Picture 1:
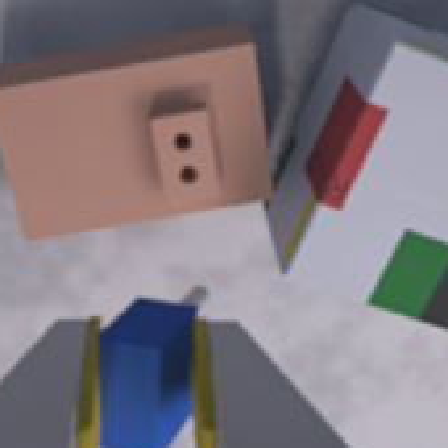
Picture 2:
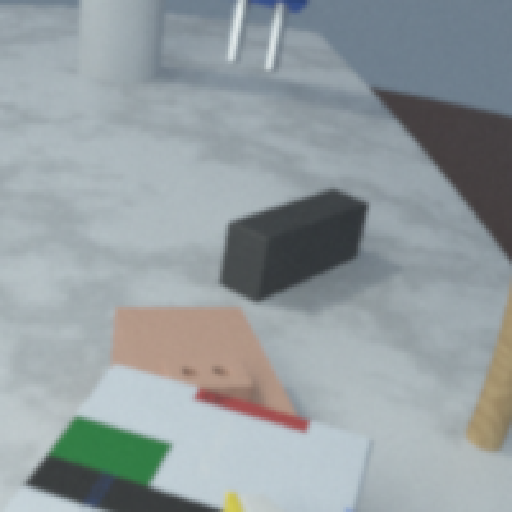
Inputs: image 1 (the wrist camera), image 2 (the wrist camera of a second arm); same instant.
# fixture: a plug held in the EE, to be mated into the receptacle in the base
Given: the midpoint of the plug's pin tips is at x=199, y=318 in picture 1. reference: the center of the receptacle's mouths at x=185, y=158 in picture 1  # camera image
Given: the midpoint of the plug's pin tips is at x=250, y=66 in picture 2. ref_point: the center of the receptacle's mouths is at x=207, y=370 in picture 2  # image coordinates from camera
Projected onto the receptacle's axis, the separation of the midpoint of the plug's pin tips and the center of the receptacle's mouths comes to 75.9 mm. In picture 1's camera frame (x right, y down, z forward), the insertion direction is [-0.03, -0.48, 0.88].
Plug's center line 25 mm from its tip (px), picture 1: x=141, y=384
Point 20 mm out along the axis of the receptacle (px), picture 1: x=188, y=190
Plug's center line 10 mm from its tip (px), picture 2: x=259, y=21
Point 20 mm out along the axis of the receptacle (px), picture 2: x=218, y=300
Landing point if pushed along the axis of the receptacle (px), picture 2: x=207, y=370
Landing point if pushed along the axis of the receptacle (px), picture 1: x=184, y=158
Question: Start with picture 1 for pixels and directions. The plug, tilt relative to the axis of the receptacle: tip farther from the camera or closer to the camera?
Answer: Farther
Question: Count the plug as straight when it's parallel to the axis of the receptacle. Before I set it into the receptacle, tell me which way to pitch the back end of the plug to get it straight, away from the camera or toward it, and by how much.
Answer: Away from the camera by 9°
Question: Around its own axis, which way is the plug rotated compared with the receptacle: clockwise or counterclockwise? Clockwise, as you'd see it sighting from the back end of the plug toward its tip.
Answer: Clockwise
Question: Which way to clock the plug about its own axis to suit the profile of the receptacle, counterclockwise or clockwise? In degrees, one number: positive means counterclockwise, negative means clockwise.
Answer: 11
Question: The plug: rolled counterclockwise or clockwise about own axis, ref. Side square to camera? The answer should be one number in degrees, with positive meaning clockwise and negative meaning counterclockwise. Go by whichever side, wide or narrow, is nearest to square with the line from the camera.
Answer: -35
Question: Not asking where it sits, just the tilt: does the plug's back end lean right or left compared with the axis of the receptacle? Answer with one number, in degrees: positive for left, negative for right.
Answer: 20
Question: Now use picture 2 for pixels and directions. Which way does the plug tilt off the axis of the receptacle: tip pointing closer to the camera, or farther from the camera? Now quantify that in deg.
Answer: Closer, 22°
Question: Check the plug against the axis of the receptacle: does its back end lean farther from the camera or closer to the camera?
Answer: Farther
